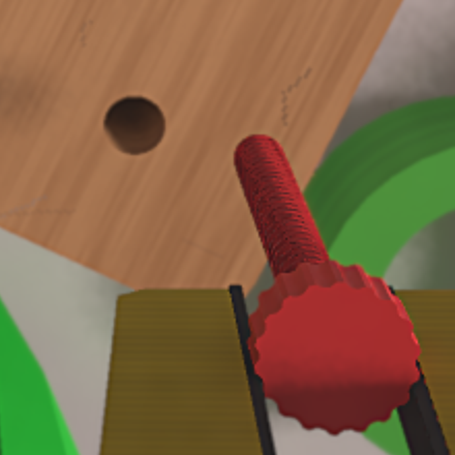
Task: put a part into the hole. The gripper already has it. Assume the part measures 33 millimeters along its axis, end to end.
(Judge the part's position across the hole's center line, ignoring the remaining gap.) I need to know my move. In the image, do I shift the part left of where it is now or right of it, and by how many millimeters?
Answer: Left of it, 8.7 mm

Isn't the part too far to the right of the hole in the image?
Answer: Yes

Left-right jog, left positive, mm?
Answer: 8.7 mm
